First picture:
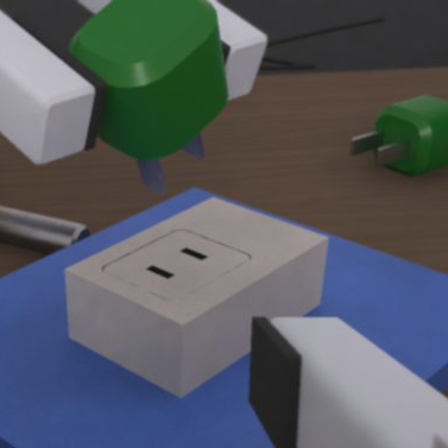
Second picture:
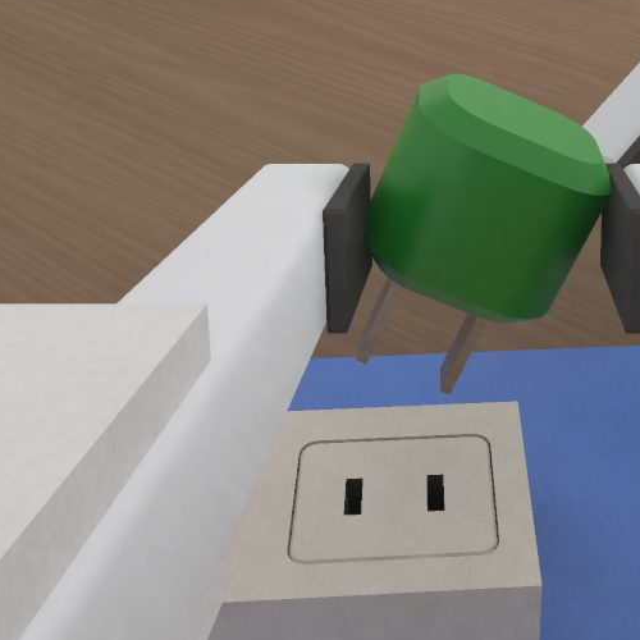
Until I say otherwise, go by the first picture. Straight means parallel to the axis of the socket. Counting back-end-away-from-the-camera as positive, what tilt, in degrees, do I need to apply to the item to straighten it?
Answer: 24 degrees
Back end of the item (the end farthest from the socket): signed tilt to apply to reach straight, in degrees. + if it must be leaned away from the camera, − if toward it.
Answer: 24°
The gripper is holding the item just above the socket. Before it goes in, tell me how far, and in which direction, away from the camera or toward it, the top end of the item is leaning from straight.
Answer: 24 degrees, toward the camera
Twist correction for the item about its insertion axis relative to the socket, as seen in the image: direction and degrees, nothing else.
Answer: counterclockwise 4°
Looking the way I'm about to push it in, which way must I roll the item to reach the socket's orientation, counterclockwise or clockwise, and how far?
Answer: Counterclockwise, 4°.
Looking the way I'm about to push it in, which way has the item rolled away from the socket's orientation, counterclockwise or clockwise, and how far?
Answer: Clockwise, 4°.
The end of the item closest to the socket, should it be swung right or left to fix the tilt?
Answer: It should be swung left.
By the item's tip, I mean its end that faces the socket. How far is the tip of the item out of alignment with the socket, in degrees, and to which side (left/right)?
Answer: 10 degrees, right
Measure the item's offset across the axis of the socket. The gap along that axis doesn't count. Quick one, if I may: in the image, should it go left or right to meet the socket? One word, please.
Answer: right
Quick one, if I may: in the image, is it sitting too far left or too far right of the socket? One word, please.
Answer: left
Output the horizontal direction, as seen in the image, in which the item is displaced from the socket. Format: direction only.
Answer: left
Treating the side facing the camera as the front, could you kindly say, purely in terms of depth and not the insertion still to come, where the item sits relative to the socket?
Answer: In front of it
